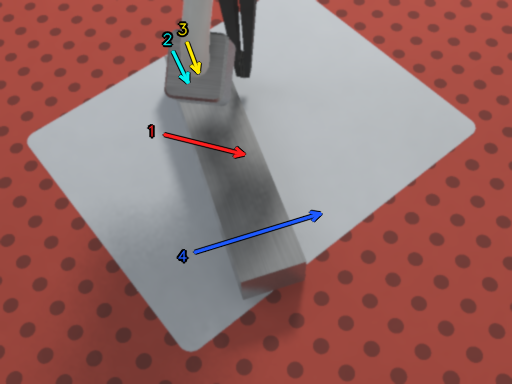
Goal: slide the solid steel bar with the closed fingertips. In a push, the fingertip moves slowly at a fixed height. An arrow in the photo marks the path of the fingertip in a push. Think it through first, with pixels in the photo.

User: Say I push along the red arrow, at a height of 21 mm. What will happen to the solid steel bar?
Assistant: Center of mass: (228, 159)
Path: (164, 134) to (243, 154)
Looking along the push, its line passes 3 mm left of the center of mass.
The fingertip meets that side 36° from head-on, so it slides along it, and the force ends up left of the center of mass.
That turns it clockwise.
Answer: It slides, and turns clockwise by about 15° (seen from above).
